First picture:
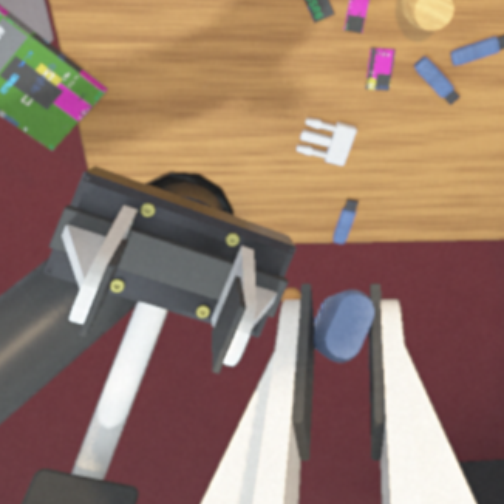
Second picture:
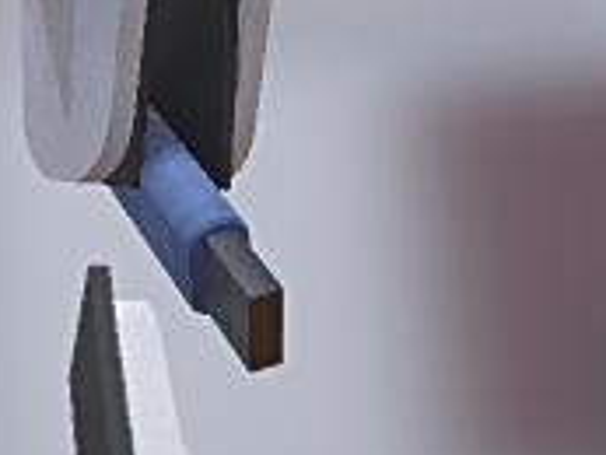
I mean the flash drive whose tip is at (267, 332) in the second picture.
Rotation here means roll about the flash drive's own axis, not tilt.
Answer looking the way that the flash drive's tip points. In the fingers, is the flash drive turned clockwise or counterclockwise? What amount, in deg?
25° clockwise
